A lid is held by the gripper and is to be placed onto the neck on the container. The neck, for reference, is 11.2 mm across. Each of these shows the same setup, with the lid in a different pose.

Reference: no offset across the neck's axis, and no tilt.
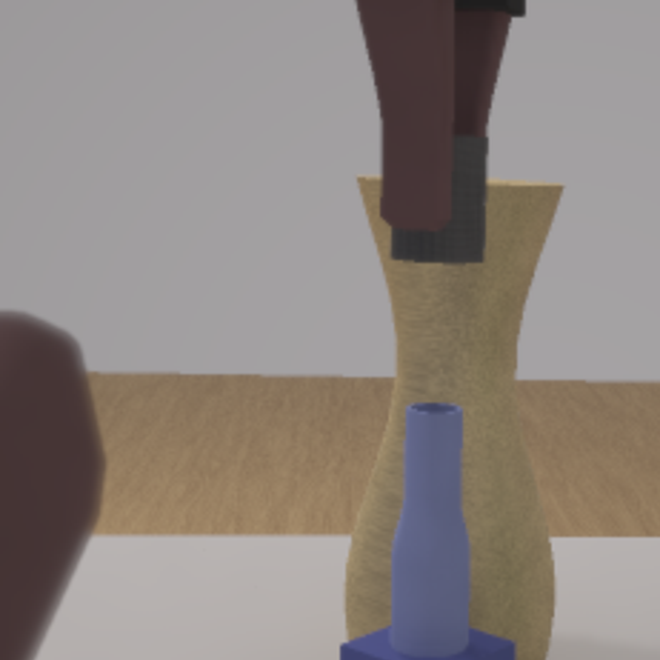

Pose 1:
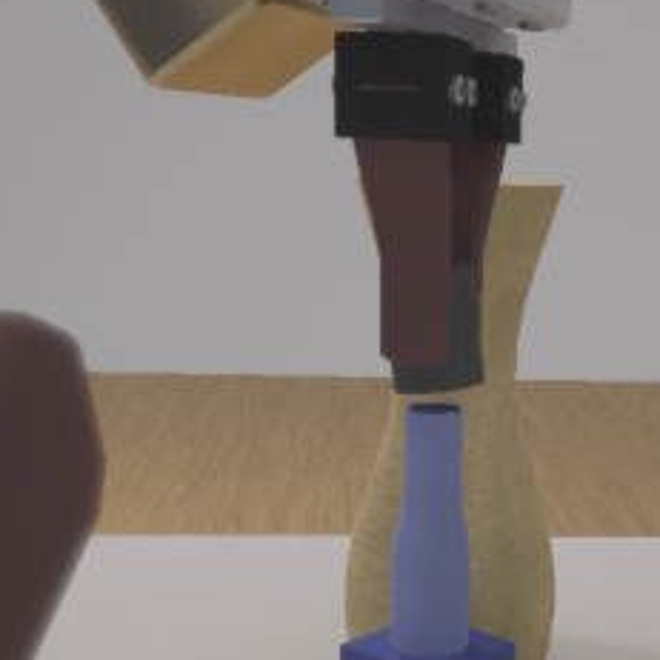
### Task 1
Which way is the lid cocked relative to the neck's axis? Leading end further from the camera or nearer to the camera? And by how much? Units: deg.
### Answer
nearer, 2 degrees
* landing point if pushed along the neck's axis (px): [439, 406]
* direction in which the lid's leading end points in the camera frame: [0.10, 0.97, 0.22]

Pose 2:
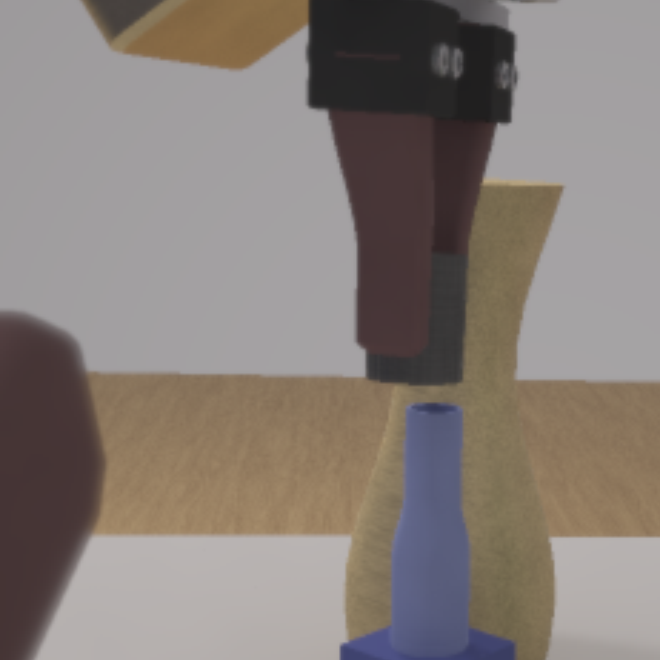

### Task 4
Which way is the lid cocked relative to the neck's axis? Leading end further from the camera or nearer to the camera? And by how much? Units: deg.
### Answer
nearer, 3 degrees
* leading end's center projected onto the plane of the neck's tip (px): [413, 421]
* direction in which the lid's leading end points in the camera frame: [-0.05, 0.98, 0.20]

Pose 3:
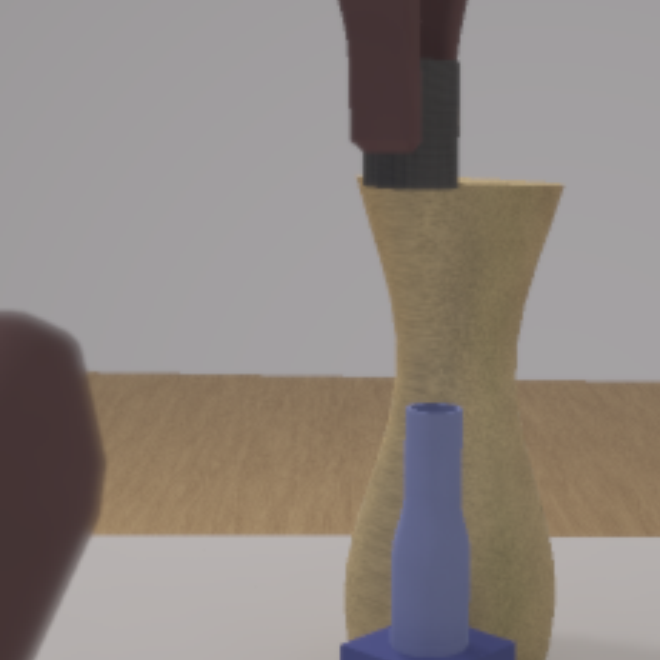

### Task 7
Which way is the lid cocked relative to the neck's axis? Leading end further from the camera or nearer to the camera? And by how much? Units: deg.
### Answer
further, 2 degrees
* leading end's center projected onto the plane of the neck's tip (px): [407, 405]
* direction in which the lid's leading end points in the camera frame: [-0.03, 0.96, 0.28]

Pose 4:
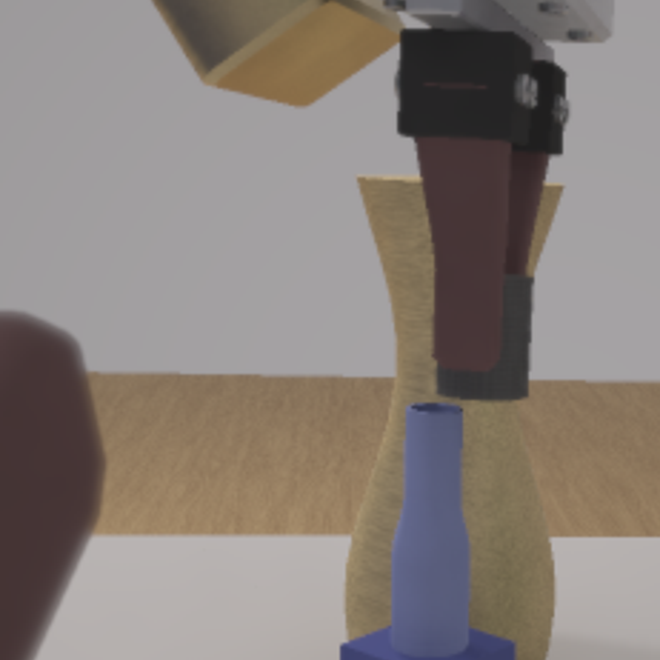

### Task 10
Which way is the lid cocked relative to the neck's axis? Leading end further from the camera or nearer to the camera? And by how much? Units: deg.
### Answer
nearer, 3 degrees
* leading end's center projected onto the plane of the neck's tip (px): [481, 411]
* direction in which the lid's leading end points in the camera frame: [-0.05, 0.98, 0.21]

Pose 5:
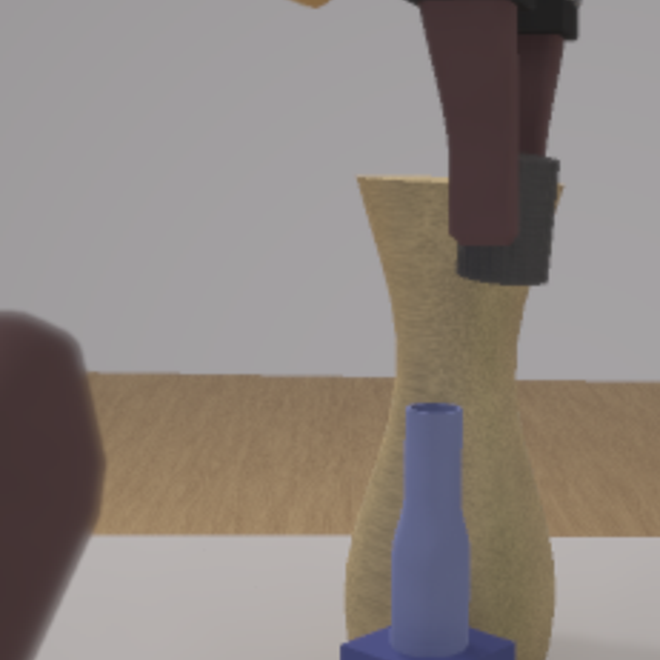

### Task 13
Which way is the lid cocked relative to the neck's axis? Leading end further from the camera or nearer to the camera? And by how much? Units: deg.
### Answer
further, 4 degrees
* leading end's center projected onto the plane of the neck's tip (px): [497, 408]
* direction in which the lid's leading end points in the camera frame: [-0.10, 0.94, 0.32]

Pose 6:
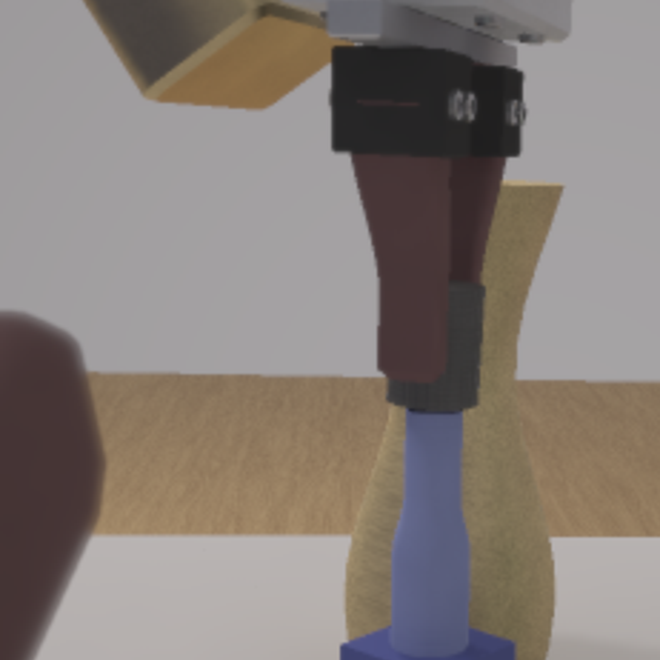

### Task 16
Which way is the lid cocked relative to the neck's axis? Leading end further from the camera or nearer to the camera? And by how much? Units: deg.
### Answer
0 degrees
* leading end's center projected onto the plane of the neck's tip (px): [432, 409]
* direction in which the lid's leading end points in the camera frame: [-0.07, 0.96, 0.25]

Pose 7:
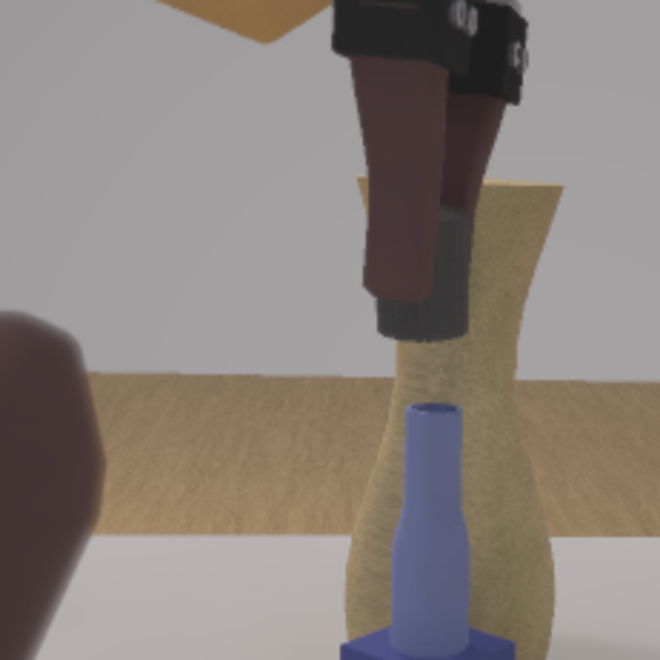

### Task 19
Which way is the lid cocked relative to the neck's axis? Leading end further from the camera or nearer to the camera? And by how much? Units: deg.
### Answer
further, 8 degrees
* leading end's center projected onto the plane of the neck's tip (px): [421, 404]
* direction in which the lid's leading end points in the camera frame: [-0.02, 0.92, 0.38]
